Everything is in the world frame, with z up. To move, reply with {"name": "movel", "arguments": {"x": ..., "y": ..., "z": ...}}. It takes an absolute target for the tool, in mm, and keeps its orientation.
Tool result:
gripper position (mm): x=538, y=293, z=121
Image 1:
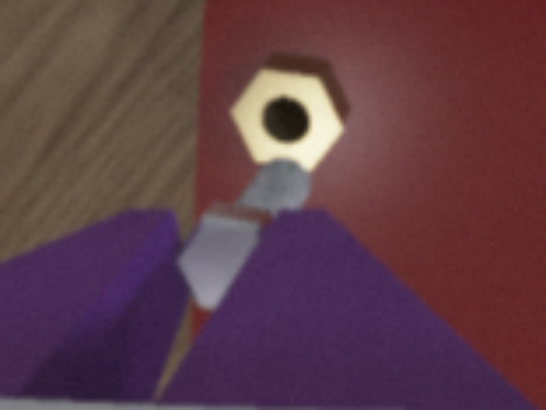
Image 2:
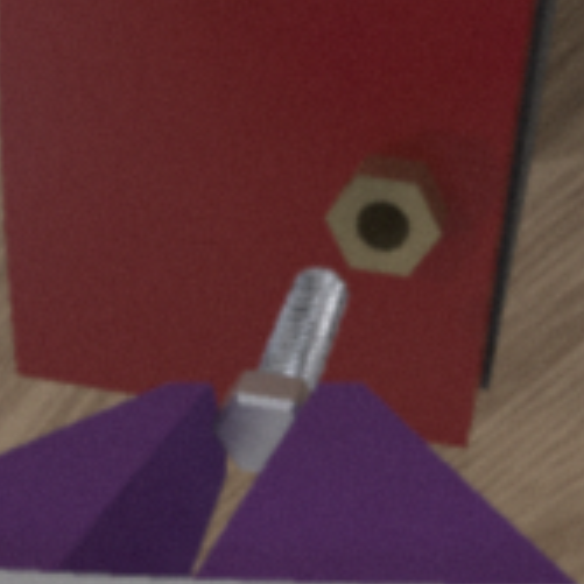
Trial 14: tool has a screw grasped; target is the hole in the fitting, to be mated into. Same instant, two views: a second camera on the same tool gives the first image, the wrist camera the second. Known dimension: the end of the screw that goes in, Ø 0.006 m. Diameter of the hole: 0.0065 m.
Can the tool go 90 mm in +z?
{"name": "movel", "arguments": {"x": 538, "y": 293, "z": 211}}
